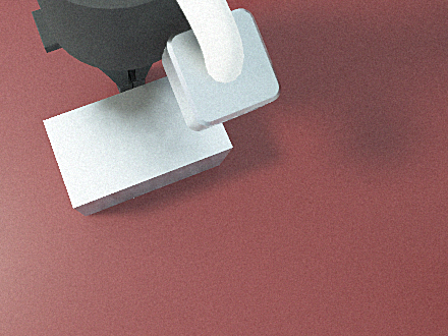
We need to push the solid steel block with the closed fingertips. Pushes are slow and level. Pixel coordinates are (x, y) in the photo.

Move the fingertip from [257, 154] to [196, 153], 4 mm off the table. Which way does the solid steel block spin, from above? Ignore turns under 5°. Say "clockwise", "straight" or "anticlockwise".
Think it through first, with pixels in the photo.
In the photo, it goes mostly left.
The center of mass is at [138, 144]. Projected to the push's height, it's at [138, 152].
The push's line passes through the center of mass.
Pushing left, through the center of mass, slides it with almost no turn.
Answer: straight
